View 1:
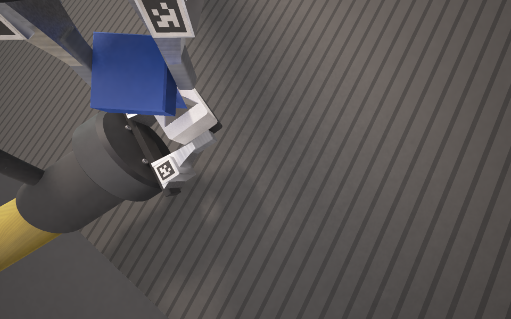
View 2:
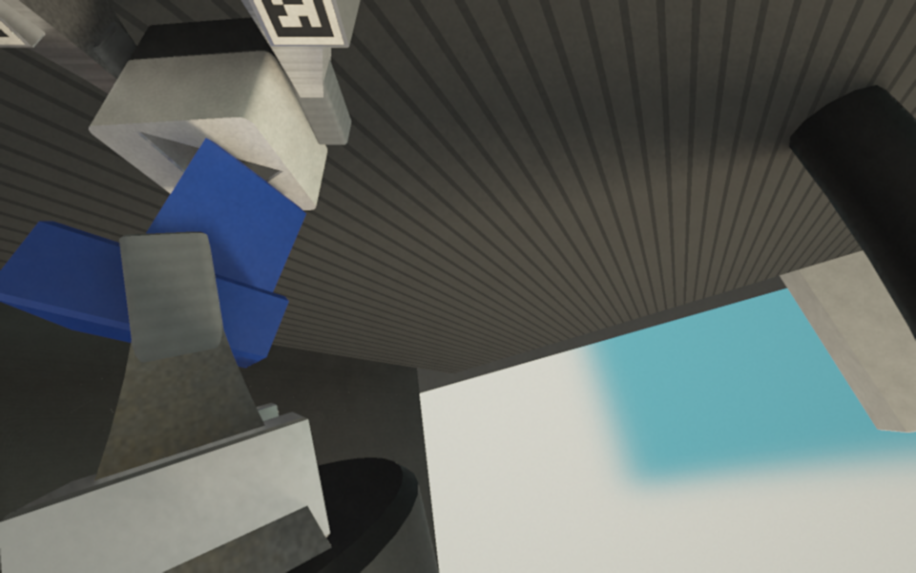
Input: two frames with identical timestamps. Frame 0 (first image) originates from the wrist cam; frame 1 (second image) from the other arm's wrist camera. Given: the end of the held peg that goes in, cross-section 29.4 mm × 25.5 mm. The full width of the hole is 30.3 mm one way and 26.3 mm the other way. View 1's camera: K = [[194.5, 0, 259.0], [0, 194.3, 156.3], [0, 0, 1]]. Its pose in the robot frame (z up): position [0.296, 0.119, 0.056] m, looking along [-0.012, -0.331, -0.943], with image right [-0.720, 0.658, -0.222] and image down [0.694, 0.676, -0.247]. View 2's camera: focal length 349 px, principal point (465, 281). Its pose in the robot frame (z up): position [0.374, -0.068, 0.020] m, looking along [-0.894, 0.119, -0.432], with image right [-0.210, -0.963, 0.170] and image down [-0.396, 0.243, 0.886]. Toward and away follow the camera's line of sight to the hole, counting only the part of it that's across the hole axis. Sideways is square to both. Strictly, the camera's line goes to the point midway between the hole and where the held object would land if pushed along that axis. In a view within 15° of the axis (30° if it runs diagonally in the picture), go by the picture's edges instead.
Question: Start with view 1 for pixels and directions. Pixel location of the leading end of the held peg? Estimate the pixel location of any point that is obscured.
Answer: (169, 96)

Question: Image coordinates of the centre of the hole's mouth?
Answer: (175, 106)

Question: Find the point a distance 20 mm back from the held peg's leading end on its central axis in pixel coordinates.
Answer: (154, 87)

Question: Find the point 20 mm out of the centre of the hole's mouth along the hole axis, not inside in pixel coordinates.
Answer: (159, 94)

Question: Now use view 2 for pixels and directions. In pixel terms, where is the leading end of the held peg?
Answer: (244, 181)

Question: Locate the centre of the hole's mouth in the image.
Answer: (218, 174)

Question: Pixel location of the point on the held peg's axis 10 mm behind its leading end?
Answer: (228, 212)

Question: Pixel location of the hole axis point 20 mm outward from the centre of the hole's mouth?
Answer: (196, 237)

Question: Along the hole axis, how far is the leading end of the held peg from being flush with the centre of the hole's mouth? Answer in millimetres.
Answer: 3 mm

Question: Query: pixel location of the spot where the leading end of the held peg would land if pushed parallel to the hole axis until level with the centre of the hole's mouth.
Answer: (246, 174)

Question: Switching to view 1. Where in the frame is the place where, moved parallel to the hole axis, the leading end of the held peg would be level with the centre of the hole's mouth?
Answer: (171, 98)

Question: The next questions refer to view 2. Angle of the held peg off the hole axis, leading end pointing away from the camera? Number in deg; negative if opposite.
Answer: -7

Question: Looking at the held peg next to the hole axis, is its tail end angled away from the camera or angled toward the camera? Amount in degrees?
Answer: Away, 7°

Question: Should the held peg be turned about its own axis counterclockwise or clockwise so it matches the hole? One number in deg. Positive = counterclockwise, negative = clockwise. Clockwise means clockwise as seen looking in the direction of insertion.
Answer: 39

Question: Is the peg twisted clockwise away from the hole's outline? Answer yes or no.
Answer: Yes

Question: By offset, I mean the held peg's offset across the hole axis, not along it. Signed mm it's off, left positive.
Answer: -6 mm
